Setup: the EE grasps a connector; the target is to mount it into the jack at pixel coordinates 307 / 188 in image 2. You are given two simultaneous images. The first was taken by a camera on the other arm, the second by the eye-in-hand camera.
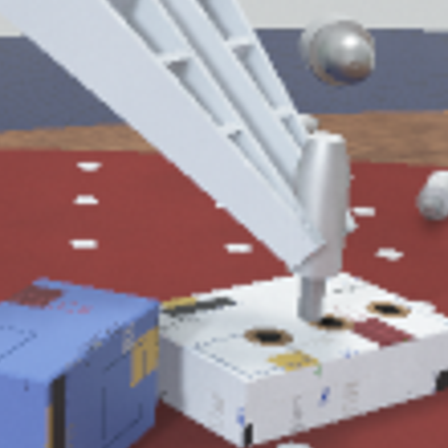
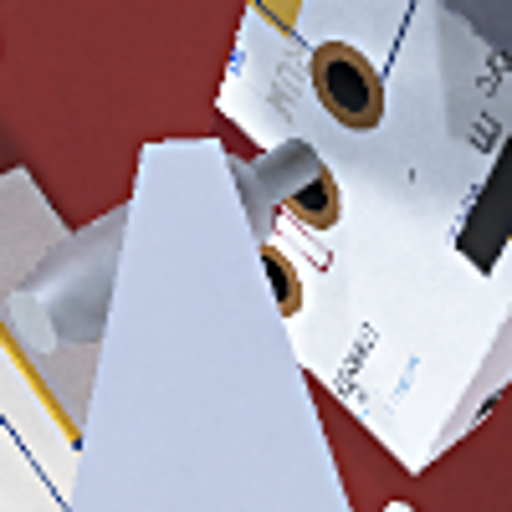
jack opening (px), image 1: [330, 322]
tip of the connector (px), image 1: [309, 319]
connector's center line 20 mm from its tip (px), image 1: [317, 229]
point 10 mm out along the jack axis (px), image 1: [334, 278]
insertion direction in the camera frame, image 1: [-0.07, 0.88, 0.46]
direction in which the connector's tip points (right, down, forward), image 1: [-0.07, 0.88, 0.47]
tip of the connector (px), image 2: [306, 156]
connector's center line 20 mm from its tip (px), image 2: [175, 235]
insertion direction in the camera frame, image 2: [0.73, -0.44, 0.52]
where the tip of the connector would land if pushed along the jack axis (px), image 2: [319, 148]
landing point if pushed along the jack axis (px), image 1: [308, 328]

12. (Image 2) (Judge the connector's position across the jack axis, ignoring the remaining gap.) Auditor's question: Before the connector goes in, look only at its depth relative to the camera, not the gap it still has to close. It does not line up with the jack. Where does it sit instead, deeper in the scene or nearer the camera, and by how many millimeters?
Nearer the camera, 5.8 mm

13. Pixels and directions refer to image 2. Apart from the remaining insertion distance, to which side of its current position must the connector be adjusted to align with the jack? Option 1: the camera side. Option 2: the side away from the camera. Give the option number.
2

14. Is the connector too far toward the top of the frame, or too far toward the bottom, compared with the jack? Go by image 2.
Too far toward the top
